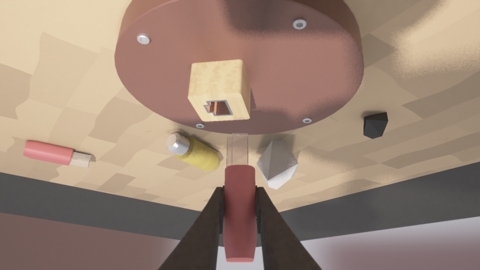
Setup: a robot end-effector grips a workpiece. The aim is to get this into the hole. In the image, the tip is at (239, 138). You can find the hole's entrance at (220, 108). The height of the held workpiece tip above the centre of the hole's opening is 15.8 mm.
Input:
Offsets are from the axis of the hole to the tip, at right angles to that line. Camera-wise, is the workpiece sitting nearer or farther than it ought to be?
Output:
nearer

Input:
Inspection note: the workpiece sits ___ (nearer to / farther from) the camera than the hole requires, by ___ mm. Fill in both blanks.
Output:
Nearer to, 3.0 mm

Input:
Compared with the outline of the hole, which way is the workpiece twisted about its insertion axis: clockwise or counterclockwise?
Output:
It's twisted clockwise.

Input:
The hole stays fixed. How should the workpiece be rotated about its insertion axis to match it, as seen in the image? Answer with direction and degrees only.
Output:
counterclockwise 11 degrees

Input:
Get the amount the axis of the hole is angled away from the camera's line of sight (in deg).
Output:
61

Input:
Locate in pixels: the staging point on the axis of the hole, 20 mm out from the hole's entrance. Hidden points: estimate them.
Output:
(216, 148)

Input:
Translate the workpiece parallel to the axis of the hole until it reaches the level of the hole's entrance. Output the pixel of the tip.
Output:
(241, 106)

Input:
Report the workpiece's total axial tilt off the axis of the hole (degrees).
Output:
3
